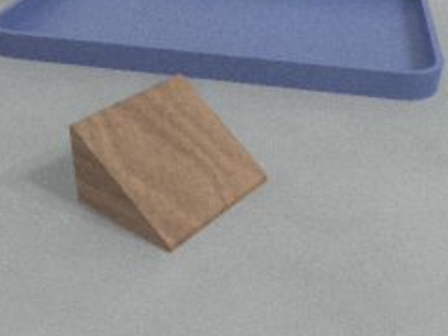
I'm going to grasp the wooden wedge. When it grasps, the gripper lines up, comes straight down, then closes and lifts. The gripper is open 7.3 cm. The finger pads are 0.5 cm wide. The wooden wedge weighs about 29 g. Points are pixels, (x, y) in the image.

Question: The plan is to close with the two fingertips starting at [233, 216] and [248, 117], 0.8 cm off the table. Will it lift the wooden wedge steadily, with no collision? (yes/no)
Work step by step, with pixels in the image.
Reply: Way in: clear.
The fingers overlap it by 0.5 cm from their tips.
They meet a corner or a slope.
That's too steep for friction to hold.
Answer: no
